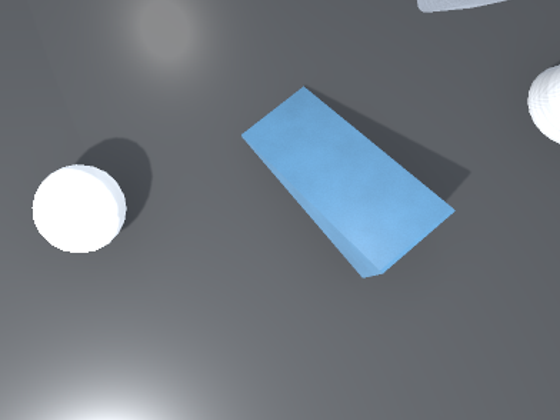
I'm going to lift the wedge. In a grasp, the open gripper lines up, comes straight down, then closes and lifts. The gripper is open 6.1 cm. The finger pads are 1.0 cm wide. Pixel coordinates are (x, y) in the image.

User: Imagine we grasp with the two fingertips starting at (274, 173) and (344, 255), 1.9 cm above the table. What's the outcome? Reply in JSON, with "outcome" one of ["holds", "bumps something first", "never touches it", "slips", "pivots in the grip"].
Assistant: {"outcome": "bumps something first"}
